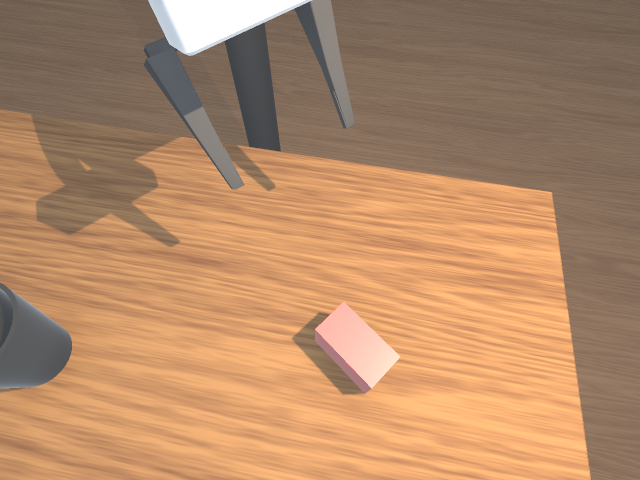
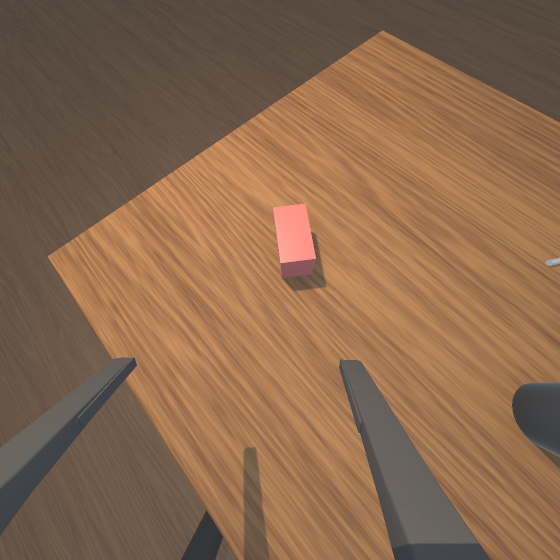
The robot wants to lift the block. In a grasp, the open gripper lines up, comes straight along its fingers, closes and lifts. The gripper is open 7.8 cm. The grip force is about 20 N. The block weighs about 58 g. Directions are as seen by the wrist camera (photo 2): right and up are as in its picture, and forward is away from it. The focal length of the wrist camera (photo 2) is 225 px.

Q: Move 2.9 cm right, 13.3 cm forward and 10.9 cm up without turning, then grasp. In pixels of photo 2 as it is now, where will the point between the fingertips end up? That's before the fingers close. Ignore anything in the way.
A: (293, 200)

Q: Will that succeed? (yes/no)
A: no

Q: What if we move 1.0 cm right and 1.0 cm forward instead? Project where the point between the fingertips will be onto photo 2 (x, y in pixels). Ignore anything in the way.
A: (263, 353)

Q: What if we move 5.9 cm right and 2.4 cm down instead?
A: (391, 424)
